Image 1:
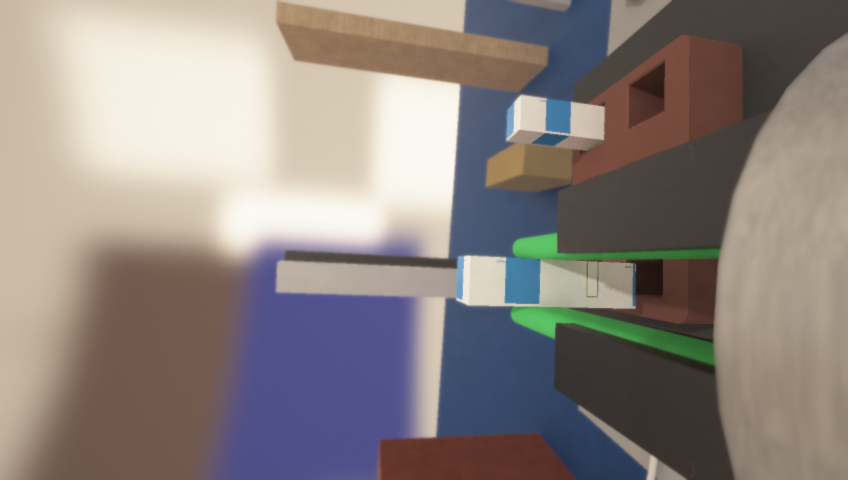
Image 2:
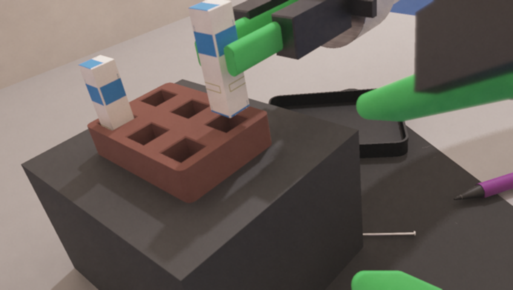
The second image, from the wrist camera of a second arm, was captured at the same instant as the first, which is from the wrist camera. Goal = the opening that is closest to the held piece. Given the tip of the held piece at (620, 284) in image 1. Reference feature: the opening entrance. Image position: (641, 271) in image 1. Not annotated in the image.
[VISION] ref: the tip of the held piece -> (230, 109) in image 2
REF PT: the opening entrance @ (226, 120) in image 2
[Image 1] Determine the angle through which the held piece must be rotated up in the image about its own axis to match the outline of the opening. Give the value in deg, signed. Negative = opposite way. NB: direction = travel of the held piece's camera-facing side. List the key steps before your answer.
Across its tip, its midline runs from (620, 305) to (621, 263)
Matched to the opening, that would run from (620, 305) to (621, 263)
So it's rolled about 0°
Answer: 0

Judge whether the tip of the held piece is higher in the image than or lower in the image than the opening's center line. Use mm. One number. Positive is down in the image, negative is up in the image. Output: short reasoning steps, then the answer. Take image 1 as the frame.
Tip at (620, 284), opening at (641, 271)
Gap along the axis ≈ 10.7 mm
Pushed straight in, it lands at (642, 285)
Its miss has a component of 13.8 px down in the image
Scale that way ≈ 2.28 px/mm
Offset = 13.8 / 2.28 = 6.1 mm
Answer: 6.1
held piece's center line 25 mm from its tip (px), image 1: (568, 282)
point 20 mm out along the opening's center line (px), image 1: (601, 269)
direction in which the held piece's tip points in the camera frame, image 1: [0.98, 0.05, 0.18]
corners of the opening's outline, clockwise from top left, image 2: (205, 124), (227, 110), (248, 117), (226, 132)
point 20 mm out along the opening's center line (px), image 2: (221, 95)
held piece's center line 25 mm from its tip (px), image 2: (223, 75)
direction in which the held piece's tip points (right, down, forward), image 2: [0.15, 0.83, 0.54]
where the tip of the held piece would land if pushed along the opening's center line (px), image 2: (233, 122)

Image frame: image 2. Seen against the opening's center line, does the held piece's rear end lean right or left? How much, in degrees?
0°
